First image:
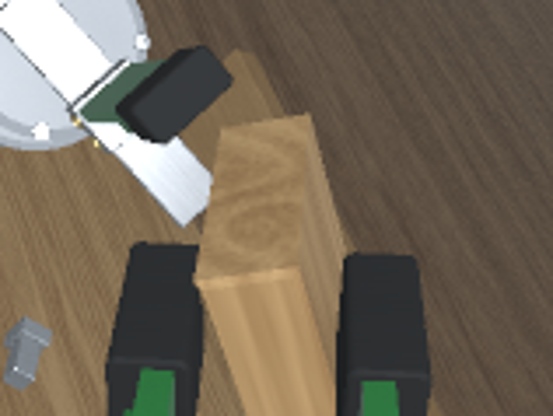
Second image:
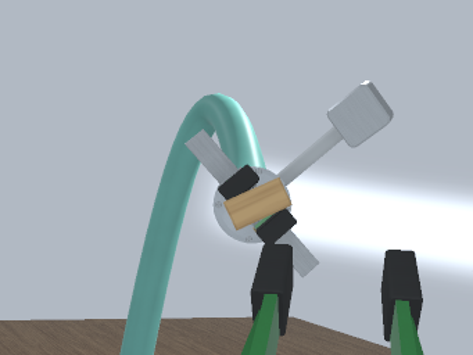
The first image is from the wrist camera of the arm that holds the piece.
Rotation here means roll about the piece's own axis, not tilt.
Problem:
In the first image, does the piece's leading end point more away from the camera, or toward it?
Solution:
Away

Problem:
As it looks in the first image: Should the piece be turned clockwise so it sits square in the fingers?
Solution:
Yes

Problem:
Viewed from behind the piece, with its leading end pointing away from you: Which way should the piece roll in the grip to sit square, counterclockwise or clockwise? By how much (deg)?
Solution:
Clockwise, 15.7°

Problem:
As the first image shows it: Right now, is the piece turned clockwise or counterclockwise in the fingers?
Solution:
Counterclockwise

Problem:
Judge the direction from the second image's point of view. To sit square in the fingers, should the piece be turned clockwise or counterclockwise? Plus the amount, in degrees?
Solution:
Counterclockwise, 15.7°
